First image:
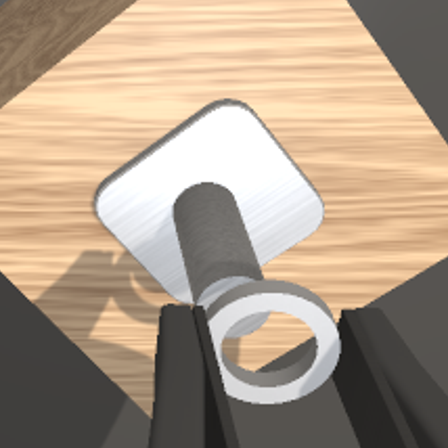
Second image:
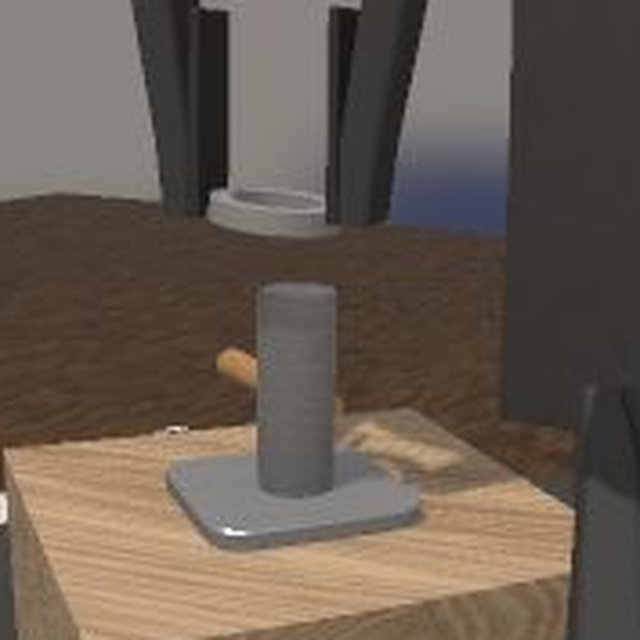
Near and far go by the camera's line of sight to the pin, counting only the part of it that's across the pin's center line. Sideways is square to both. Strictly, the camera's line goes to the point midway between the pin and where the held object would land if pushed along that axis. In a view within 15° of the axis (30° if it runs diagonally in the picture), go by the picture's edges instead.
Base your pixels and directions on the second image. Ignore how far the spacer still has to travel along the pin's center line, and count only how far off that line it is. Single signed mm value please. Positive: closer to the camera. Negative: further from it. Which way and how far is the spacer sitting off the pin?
2
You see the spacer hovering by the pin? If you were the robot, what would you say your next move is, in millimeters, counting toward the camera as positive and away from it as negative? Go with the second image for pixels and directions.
-2 mm
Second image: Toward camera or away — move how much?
2 mm away from the camera.
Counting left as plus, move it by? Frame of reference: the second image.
-4 mm
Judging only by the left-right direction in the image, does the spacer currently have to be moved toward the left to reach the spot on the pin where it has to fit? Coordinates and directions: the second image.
No
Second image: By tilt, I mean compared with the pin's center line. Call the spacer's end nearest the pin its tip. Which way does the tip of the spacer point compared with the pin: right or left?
Left
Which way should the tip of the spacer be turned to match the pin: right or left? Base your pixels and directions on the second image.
Right
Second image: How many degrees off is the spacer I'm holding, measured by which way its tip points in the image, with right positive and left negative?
-5°
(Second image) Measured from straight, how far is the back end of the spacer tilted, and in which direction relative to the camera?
3°, toward the camera
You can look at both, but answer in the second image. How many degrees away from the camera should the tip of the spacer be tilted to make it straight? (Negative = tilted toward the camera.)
-3°
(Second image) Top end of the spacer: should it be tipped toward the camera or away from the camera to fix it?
away
